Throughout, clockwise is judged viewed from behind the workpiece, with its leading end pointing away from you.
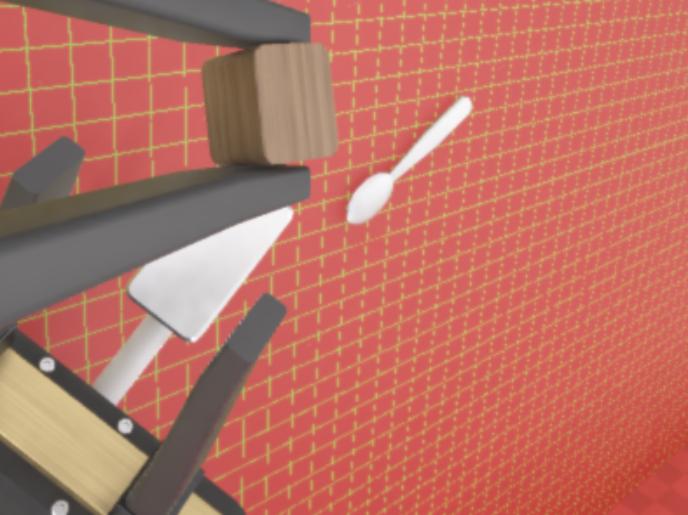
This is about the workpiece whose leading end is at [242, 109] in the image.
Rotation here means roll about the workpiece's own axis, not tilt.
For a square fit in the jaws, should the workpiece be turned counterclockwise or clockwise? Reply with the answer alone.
clockwise

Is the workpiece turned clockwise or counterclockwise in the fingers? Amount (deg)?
counterclockwise, 4°
